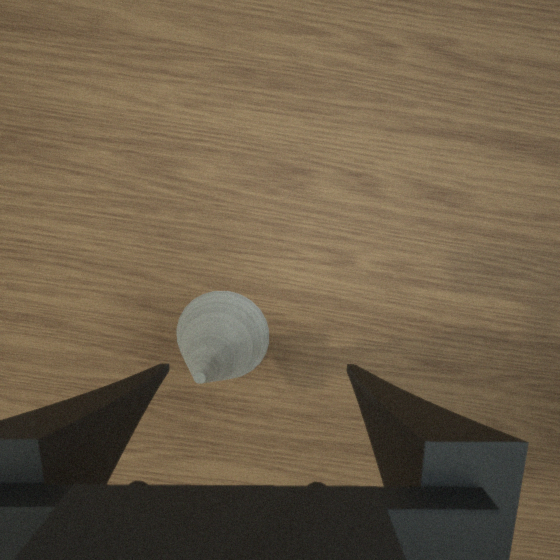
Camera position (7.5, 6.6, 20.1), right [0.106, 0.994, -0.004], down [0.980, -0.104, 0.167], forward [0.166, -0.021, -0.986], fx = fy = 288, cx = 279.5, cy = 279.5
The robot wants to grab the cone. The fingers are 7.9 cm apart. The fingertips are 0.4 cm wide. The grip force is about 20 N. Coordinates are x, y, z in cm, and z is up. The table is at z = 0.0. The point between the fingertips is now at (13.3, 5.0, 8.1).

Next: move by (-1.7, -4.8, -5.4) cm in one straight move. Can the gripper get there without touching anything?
Yes
